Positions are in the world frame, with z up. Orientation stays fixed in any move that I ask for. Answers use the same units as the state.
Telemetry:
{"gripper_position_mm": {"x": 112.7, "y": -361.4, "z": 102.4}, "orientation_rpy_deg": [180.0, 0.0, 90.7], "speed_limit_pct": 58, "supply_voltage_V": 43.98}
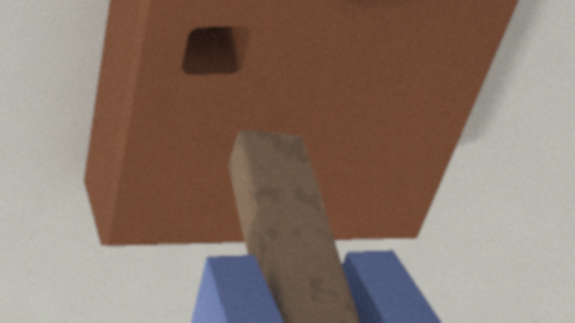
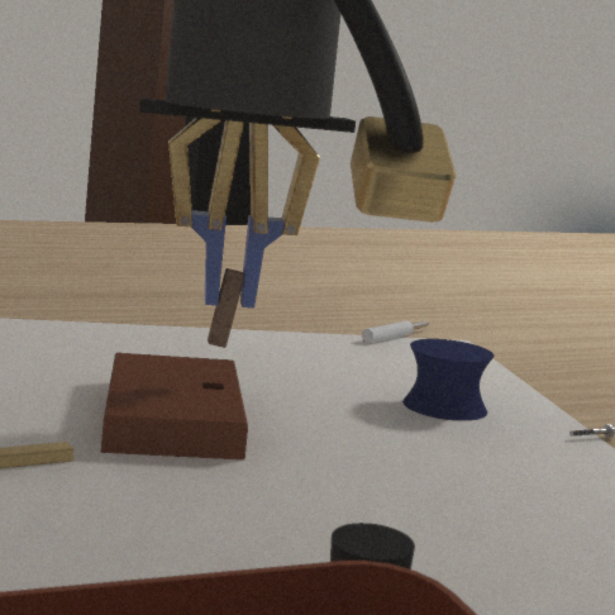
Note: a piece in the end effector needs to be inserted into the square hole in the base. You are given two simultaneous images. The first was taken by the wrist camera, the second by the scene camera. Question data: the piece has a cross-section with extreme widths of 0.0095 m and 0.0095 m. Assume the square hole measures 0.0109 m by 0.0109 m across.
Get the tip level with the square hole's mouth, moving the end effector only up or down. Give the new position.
{"x": 112.7, "y": -361.4, "z": 81.2}
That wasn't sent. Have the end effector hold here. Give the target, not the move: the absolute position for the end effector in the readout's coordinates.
{"x": 112.7, "y": -361.4, "z": 102.4}
